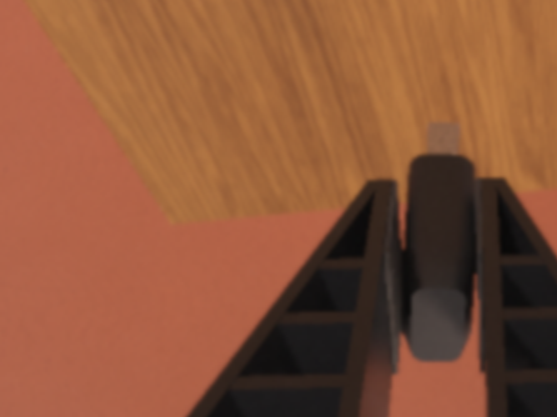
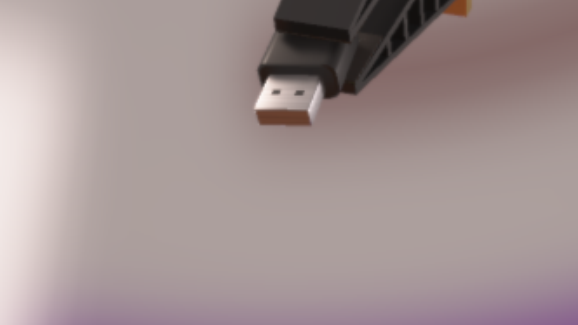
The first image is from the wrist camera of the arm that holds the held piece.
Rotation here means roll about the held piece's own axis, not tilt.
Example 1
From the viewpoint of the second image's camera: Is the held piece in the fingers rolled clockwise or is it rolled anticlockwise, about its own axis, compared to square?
anticlockwise
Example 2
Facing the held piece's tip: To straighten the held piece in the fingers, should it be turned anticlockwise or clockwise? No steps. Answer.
clockwise
